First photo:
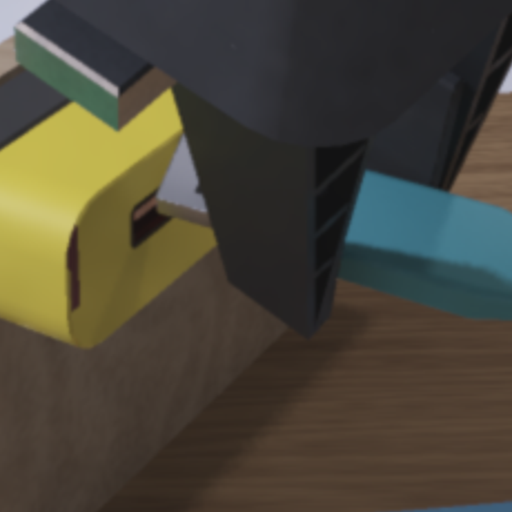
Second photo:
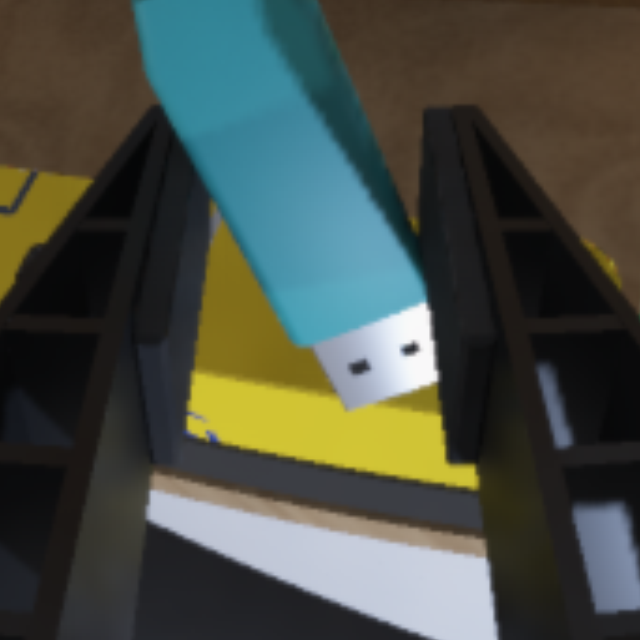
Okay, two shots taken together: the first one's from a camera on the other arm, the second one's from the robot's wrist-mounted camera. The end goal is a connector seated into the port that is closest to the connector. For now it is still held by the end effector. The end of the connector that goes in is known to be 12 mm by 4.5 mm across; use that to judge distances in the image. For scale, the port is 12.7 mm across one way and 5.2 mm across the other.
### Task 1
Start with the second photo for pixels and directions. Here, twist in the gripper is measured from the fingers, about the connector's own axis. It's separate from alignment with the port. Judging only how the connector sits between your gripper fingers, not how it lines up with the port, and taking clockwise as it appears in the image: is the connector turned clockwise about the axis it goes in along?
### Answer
No

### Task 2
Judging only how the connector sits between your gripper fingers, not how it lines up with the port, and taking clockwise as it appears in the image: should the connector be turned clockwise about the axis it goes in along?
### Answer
Yes

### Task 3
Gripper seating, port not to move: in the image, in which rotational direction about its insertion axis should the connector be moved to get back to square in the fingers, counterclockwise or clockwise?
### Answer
Clockwise

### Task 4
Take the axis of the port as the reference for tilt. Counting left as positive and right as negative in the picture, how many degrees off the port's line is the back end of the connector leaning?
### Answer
8°

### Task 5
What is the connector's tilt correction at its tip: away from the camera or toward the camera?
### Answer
The tip needs 14° away from the camera.

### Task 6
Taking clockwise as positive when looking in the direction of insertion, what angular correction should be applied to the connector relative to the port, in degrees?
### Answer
27°

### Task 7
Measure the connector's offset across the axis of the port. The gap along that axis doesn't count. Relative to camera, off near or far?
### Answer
Near
